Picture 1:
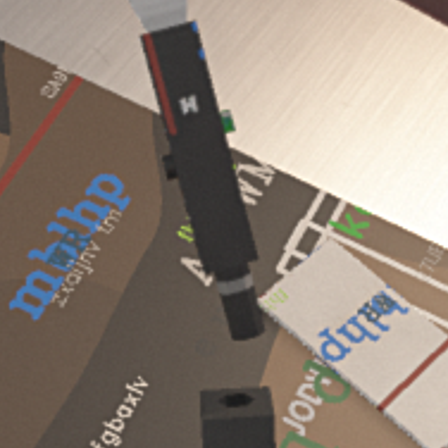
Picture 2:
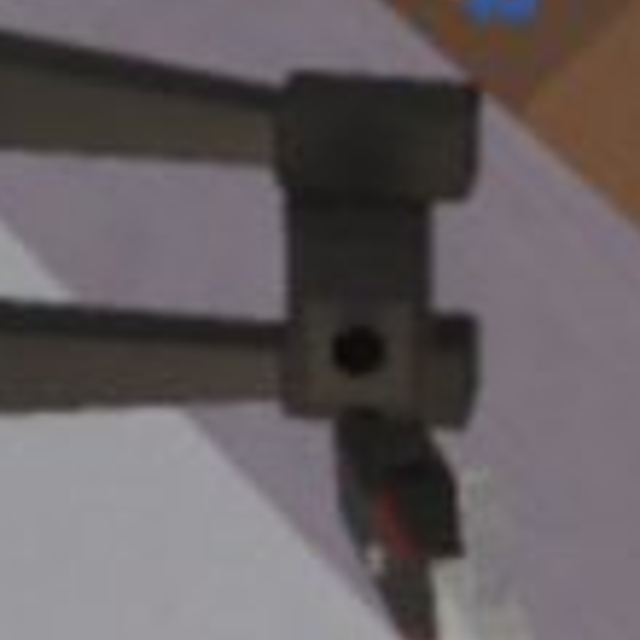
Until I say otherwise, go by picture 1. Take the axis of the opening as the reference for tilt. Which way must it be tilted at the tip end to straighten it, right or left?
left

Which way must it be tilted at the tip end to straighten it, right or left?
left

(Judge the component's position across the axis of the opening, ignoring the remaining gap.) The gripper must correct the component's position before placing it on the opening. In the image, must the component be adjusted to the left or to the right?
To the left

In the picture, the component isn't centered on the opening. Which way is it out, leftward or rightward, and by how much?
Rightward, 2.0 mm

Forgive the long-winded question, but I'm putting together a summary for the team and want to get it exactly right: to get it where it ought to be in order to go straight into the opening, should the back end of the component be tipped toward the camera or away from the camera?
Toward
